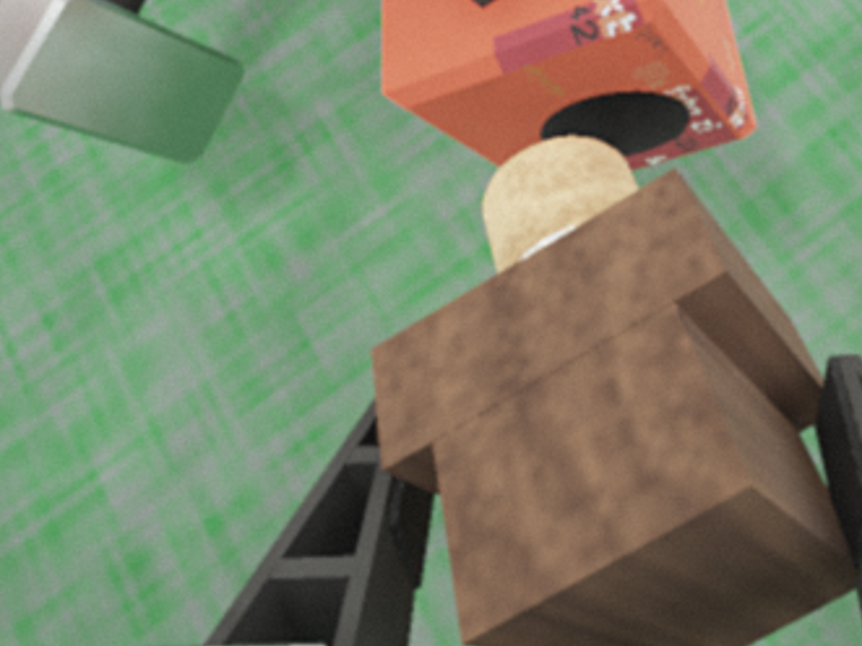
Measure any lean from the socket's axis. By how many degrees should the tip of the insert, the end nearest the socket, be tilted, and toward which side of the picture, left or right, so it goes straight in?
11° to the right

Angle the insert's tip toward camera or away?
toward

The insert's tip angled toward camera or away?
away

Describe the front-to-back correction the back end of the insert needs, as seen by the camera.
Leaning away from the camera

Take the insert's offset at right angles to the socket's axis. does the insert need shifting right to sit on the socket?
yes

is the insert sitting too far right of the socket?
no

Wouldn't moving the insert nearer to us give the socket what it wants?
No
